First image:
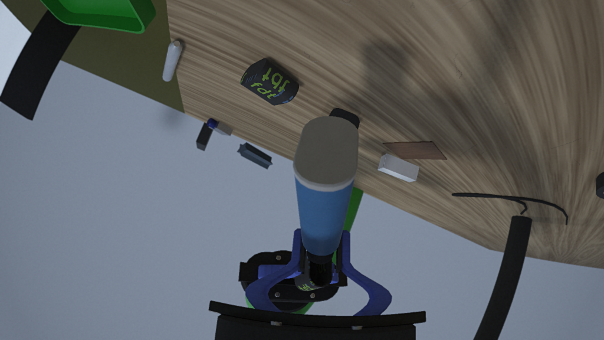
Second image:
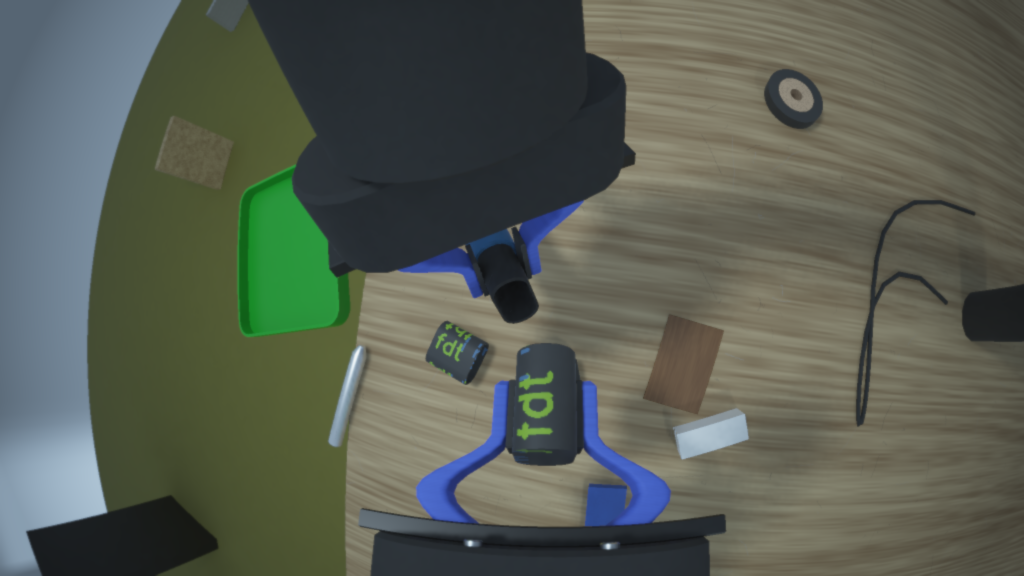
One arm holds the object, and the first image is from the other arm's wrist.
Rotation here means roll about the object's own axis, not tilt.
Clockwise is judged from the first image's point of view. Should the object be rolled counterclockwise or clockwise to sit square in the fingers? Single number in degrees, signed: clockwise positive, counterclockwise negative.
0
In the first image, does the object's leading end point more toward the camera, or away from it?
toward
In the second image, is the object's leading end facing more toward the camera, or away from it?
away
